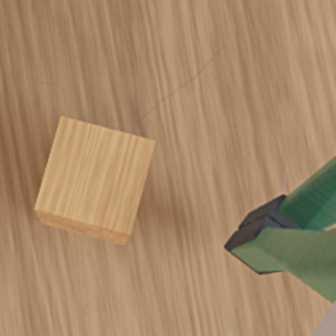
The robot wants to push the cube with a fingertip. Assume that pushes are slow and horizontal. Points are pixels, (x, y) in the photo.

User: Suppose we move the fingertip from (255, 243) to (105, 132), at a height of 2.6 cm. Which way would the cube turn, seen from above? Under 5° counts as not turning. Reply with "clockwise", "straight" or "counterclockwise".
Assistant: counterclockwise
